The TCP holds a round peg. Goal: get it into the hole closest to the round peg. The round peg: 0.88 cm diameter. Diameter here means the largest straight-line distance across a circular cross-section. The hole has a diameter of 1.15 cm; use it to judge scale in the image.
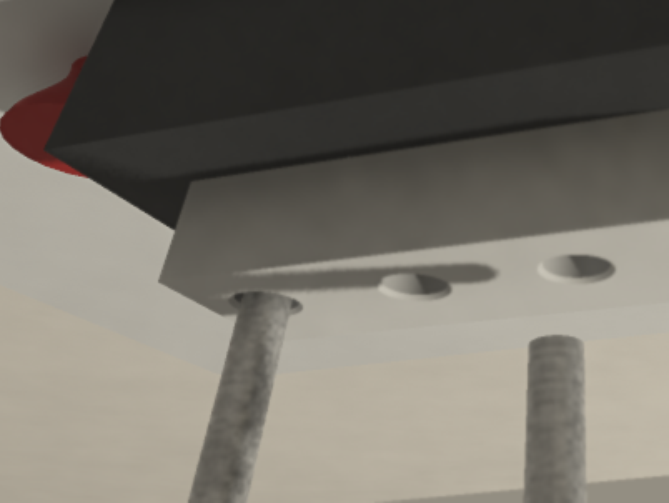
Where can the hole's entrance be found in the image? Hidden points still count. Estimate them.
(576, 269)
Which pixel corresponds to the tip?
(556, 345)
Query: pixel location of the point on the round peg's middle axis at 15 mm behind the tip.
(555, 451)
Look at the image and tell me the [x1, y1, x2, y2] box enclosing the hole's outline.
[542, 256, 610, 282]
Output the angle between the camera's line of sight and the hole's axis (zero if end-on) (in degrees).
69 deg
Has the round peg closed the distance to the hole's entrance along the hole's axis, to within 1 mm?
No
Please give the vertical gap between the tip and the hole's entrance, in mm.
12.4 mm
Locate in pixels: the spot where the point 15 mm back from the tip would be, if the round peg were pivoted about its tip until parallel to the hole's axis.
(554, 452)
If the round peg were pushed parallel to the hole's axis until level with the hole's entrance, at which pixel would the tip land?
(558, 267)
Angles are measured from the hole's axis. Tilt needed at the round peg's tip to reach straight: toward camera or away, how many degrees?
Toward, 3°
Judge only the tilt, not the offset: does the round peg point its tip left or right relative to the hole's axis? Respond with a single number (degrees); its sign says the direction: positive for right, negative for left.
-1
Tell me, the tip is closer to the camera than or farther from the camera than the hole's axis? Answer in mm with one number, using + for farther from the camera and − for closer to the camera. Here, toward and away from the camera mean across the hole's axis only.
-0.9
